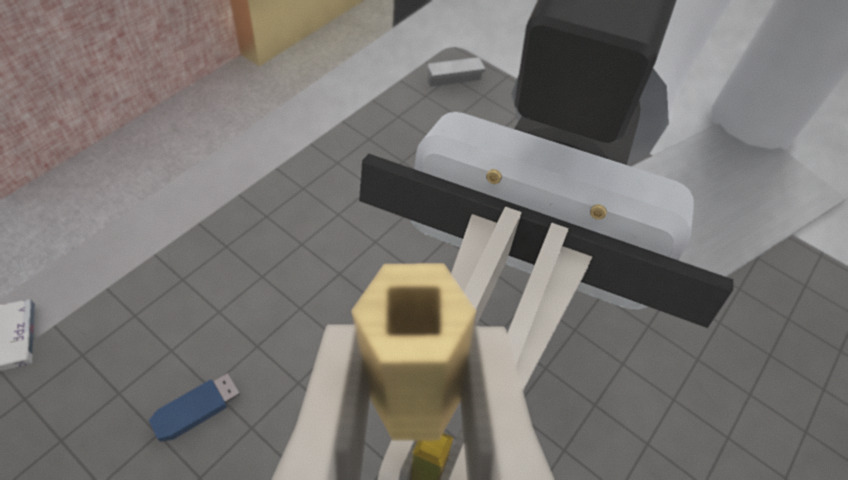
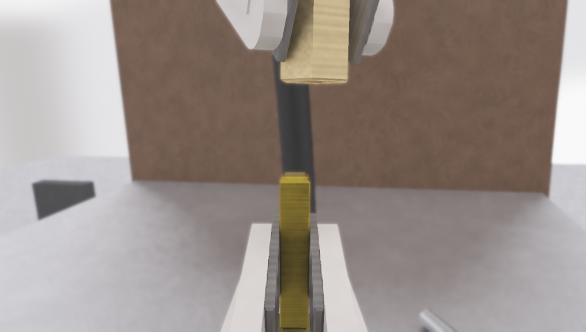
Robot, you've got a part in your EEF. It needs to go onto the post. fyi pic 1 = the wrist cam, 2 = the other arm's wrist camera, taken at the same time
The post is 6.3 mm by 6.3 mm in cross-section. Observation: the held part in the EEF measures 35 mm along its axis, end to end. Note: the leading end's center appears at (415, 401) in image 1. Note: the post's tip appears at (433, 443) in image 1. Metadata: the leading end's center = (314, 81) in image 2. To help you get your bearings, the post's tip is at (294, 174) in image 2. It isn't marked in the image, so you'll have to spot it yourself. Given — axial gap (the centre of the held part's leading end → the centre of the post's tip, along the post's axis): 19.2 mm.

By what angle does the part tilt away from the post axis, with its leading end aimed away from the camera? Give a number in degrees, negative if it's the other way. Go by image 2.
-4

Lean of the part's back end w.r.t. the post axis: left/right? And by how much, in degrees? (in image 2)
0°

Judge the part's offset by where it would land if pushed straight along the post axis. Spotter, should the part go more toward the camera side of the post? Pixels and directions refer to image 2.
Yes

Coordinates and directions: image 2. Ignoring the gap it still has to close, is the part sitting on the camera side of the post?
No

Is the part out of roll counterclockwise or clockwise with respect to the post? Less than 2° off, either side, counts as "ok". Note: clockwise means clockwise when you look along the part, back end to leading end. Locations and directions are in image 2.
Counterclockwise

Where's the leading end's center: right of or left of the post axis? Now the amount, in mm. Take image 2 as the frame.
Right, 4 mm
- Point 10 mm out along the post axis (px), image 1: (436, 425)
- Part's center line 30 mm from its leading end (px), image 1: (414, 326)
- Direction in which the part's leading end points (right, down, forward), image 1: [0.00, 0.54, 0.84]
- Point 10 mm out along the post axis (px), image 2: (294, 127)
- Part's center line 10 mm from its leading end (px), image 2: (315, 31)
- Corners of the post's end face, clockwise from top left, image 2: (282, 171), (306, 171), (307, 177), (282, 177)
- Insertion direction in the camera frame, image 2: [0.00, 0.98, 0.21]
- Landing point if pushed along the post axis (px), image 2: (313, 173)
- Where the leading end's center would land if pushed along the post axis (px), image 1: (413, 438)

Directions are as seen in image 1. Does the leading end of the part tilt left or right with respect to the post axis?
Right
